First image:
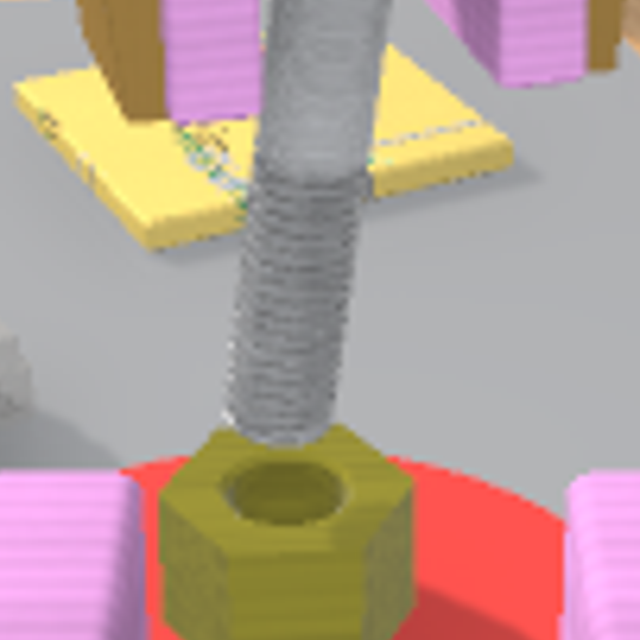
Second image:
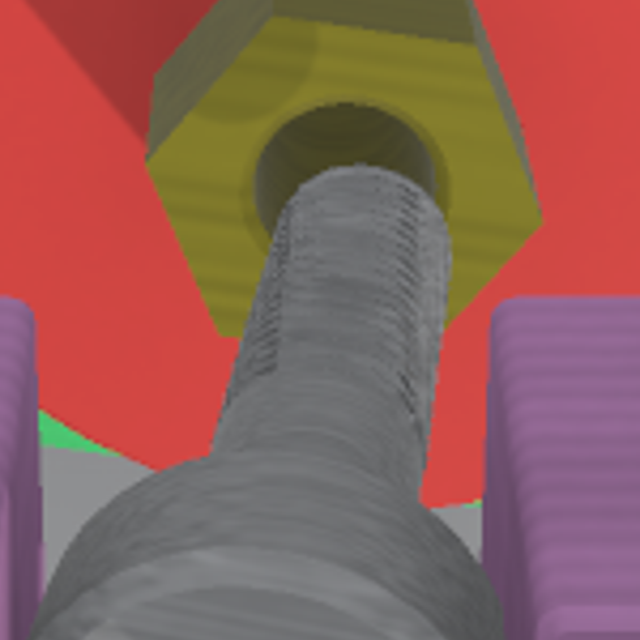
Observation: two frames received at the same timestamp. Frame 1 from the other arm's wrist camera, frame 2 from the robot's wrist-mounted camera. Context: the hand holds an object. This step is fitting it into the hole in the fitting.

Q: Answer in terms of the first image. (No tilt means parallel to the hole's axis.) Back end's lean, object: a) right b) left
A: a
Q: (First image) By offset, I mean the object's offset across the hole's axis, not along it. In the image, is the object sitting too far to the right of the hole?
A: No
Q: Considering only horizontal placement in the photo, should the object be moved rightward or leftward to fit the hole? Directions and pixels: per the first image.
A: It should be moved rightward.
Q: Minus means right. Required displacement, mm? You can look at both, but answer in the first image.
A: -0.6 mm
